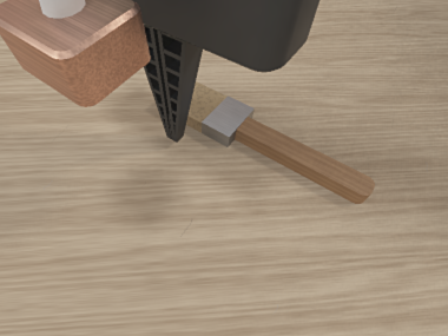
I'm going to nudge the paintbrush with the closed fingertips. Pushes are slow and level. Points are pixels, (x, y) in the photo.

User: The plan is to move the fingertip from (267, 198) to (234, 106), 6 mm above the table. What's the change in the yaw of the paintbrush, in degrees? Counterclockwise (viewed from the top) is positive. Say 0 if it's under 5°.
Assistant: 0
